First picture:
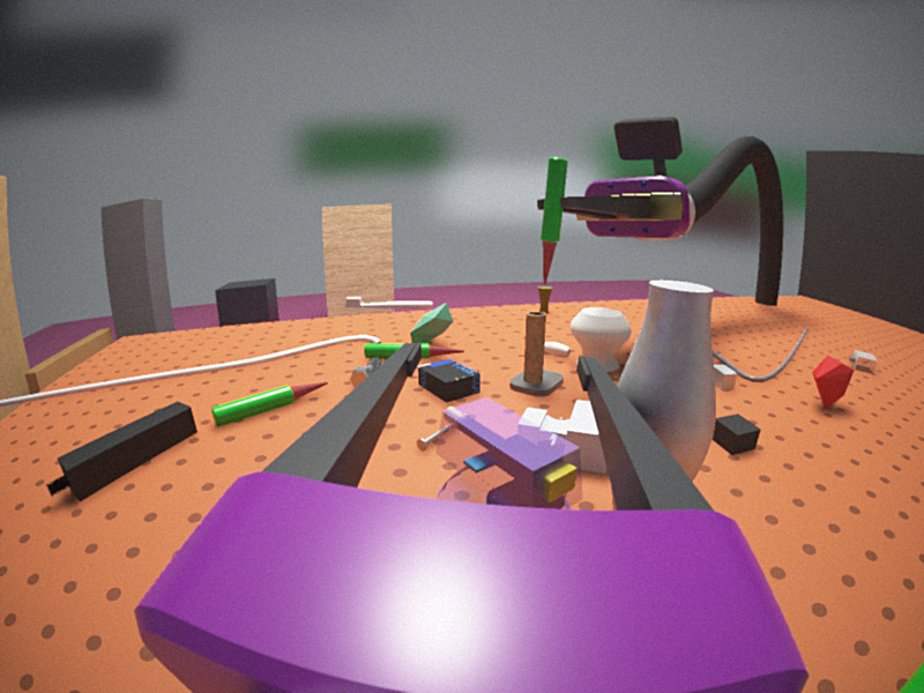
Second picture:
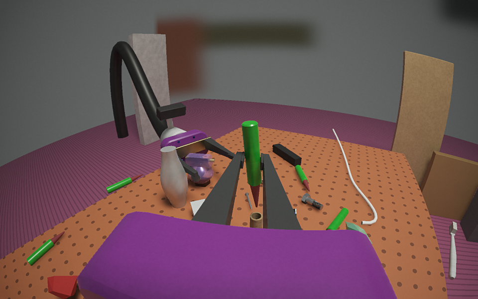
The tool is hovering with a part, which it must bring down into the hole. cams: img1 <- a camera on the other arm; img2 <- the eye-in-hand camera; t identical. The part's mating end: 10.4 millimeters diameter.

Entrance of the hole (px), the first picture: (536, 313)
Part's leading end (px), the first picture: (544, 283)
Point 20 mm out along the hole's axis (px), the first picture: (537, 285)
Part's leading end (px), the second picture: (256, 206)
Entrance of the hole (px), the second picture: (256, 215)
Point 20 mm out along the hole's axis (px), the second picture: (256, 202)
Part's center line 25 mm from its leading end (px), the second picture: (255, 187)
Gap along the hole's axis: 20.2 mm
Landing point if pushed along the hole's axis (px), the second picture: (256, 220)
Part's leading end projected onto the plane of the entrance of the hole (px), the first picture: (543, 311)

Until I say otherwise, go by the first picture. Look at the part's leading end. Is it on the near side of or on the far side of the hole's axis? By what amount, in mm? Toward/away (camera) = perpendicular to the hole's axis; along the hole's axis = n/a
6.5 mm to the far side

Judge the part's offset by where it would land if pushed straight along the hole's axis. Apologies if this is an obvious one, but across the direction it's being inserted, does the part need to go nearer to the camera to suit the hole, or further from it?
nearer

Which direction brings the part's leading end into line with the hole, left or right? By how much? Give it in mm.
5.2 mm left

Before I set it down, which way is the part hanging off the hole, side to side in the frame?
Right

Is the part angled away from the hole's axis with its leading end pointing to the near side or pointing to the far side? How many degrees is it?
1 degree to the far side

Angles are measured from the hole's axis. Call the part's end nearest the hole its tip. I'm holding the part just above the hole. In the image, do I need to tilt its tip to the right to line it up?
Yes
